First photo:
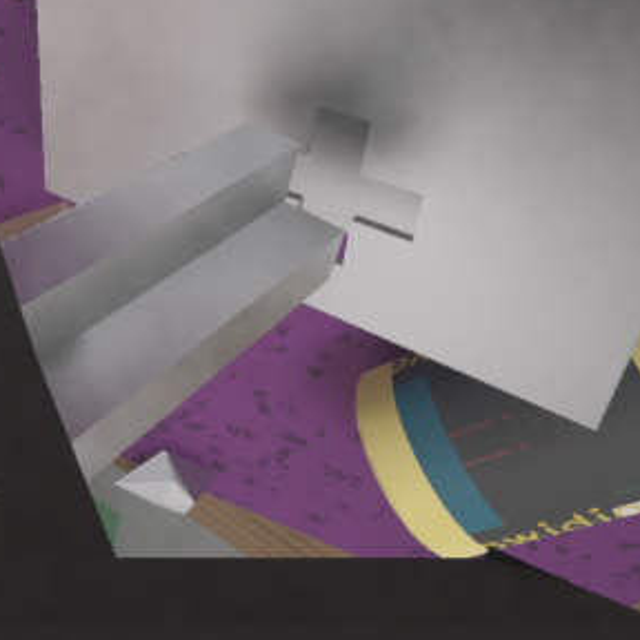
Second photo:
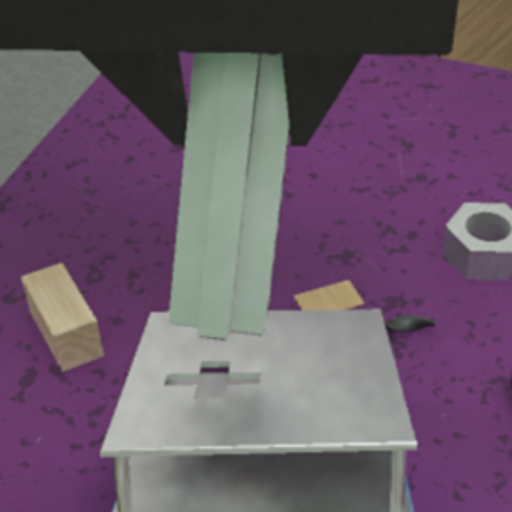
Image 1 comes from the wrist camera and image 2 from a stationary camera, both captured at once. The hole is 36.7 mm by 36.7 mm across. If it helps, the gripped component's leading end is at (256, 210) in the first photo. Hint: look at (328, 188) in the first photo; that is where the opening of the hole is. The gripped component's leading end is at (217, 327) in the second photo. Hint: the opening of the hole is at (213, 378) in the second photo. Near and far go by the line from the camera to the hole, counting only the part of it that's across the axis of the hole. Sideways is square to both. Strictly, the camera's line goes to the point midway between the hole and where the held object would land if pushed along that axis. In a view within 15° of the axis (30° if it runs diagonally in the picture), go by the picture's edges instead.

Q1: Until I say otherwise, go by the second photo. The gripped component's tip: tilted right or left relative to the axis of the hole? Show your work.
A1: Tip at (217, 327)
50 mm back along its center line: (231, 199)
If it were straight, that would be at (212, 200)
The difference has a component of 19.1 px right
At about 2.71 px/mm, that's 19.1 / 2.71 = 7.0 mm
Its rear end leans asin(7.0 / 50) = 8° that way, so its tip points left
So: left
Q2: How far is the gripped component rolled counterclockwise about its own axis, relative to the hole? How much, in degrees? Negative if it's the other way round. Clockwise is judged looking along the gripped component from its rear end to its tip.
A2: -4
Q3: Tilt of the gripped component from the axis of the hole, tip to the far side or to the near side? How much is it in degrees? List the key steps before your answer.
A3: If it were straight, the gripped component would be seen about 70° from end-on
It's seen about 74° from end-on
Its rear end leans 74 - 70 = 4° to the far side, so its tip points to the near side
So: near side, 4 degrees
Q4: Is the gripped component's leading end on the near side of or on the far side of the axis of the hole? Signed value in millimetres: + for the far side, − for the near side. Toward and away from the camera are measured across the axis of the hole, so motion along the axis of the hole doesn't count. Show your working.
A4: The second photo: tip at (217, 327), hole at (213, 378)
The first photo: tip at (256, 210), hole at (328, 188)
Let g be the gap along the axis, d the offset away from the second photo's camera, and s the offset to the right in the second photo
s ≈ 2.7 mm
In the second photo it looks 19.8 mm out along the axis: 0.92 g + 0.39 d = 19.8
In the first photo it looks -7.6 mm across the axis (right is positive): -0.87 d - 0.49 s = -7.6
Solving: g = 18.5 mm, d = 7.2 mm
So: 7.2
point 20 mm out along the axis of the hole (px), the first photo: (286, 235)
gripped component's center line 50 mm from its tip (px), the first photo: (94, 314)
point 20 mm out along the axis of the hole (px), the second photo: (210, 330)
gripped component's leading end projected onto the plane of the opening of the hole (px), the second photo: (219, 371)
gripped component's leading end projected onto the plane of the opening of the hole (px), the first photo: (296, 168)
